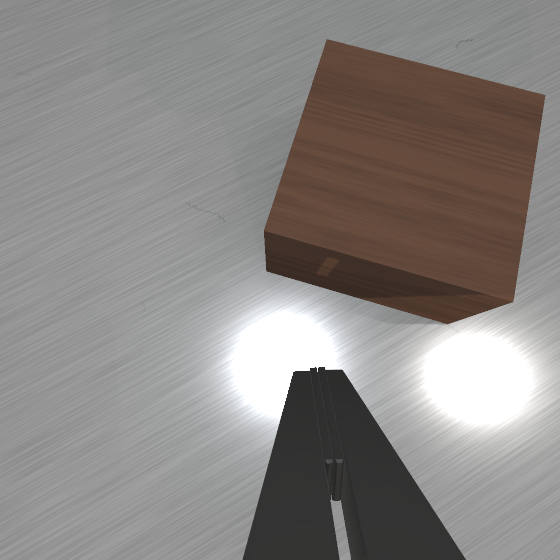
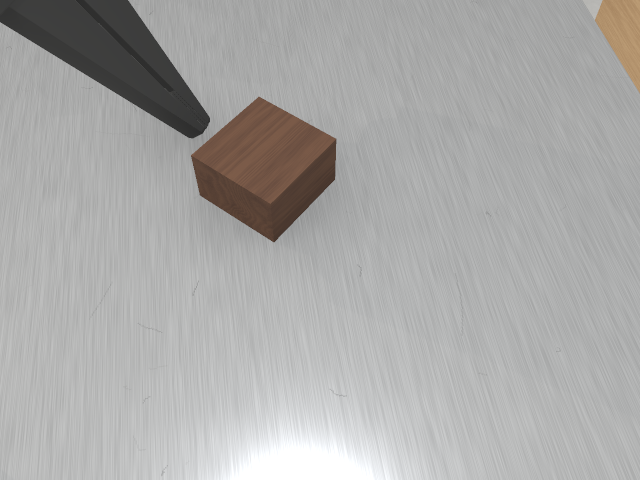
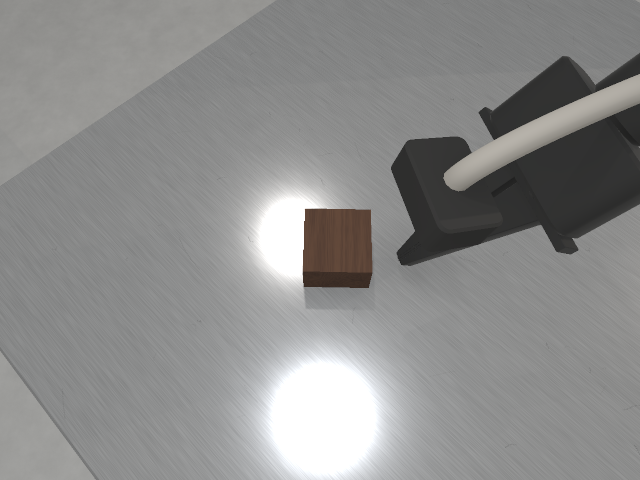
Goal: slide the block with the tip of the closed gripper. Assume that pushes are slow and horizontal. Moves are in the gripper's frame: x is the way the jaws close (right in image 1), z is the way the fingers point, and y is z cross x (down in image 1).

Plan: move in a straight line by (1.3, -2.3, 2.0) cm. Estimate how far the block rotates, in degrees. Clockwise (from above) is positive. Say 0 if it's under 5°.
0

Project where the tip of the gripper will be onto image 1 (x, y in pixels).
(363, 257)

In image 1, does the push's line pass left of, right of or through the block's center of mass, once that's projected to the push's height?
Through it
